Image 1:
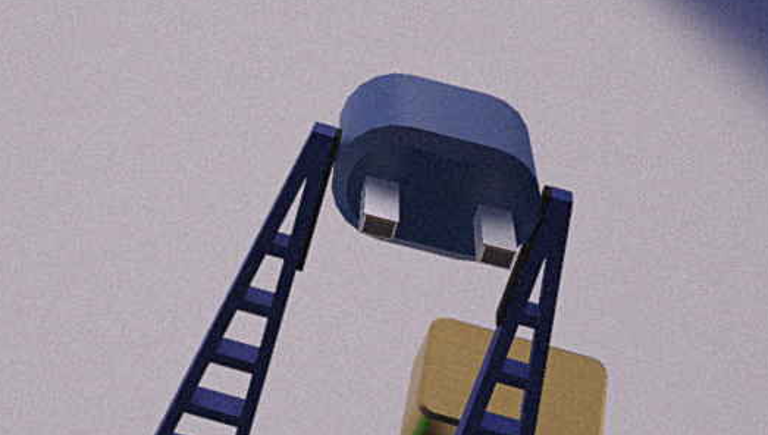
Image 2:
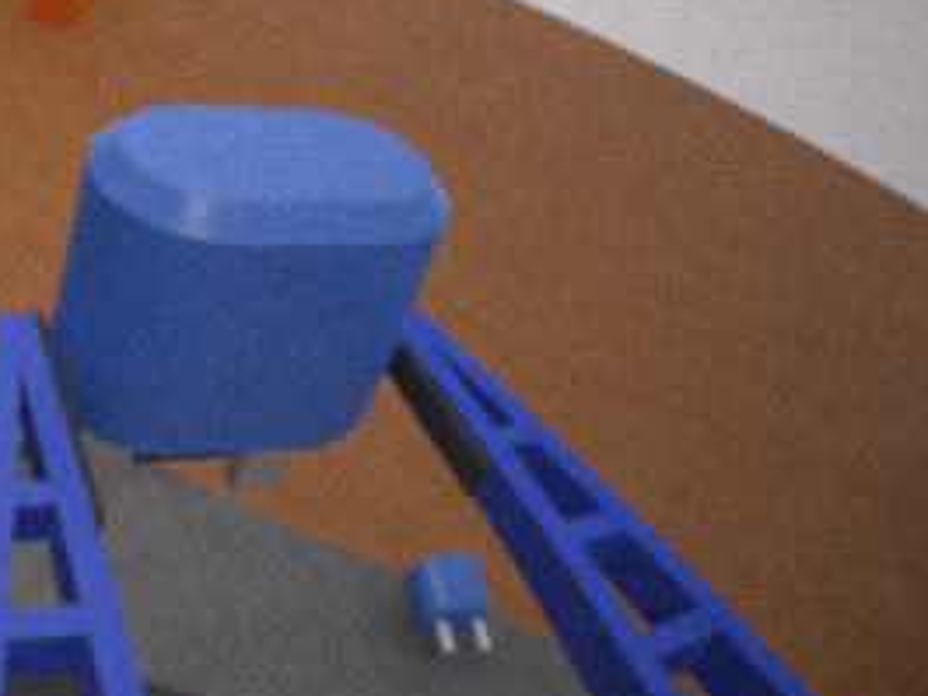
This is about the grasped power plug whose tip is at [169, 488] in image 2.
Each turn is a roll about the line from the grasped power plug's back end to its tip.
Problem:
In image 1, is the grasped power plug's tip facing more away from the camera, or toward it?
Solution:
toward
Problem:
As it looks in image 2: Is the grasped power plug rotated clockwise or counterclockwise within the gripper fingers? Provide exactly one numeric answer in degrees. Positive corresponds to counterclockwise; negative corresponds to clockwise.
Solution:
0
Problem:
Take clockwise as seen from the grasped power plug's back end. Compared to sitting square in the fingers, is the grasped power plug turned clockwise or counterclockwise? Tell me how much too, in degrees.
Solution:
0°
